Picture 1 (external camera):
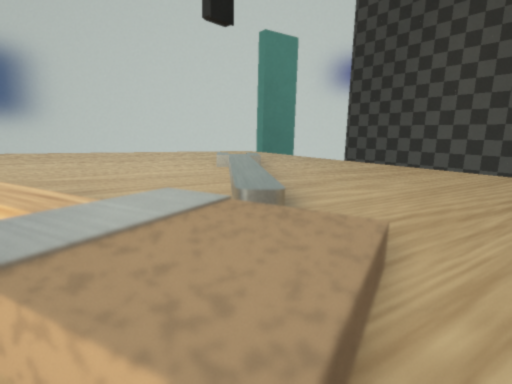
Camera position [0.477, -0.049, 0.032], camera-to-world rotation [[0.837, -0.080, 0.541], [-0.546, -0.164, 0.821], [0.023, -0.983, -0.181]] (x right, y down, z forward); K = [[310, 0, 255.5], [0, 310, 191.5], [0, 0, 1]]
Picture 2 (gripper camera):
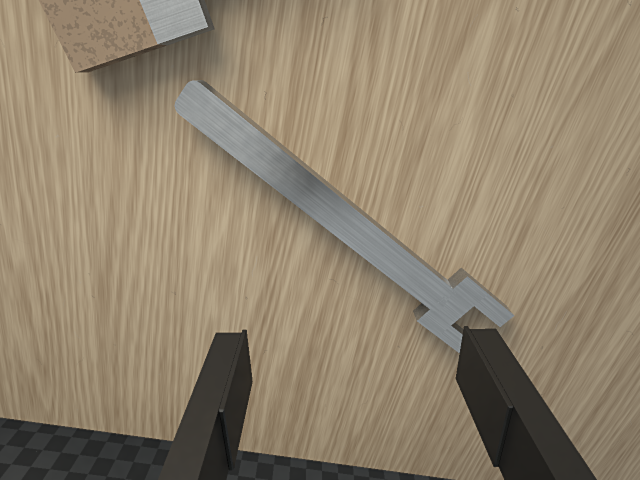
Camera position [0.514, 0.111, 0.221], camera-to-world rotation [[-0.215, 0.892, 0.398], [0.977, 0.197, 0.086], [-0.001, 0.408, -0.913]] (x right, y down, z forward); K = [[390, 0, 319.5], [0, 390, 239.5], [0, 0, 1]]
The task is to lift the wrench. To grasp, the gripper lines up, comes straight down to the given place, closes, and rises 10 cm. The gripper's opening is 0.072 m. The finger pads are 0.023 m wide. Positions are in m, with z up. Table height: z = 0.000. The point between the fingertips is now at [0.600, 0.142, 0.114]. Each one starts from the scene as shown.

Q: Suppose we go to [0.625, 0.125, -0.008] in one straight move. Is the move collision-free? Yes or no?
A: No

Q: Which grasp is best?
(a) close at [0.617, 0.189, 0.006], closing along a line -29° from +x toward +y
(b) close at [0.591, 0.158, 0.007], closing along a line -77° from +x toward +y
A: (a)

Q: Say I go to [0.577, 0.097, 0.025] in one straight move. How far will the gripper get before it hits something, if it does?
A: All the way

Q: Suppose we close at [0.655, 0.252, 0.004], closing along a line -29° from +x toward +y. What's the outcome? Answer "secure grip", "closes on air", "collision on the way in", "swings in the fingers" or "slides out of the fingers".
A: swings in the fingers

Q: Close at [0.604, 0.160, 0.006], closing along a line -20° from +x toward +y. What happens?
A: It's held firmly, and lifts cleanly.

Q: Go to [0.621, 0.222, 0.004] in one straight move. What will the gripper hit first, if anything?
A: The wrench

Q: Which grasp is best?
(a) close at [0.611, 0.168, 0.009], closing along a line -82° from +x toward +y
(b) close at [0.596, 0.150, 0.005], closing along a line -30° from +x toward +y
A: (b)

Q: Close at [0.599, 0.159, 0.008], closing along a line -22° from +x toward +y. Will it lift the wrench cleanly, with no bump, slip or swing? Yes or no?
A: Yes

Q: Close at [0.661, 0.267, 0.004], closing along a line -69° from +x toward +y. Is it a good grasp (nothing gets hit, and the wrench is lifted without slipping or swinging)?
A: No.

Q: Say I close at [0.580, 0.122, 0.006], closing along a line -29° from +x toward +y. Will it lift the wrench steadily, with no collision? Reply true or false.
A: true

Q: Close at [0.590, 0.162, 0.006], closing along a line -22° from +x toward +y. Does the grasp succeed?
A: Yes.

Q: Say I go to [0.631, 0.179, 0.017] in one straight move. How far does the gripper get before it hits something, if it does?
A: All the way
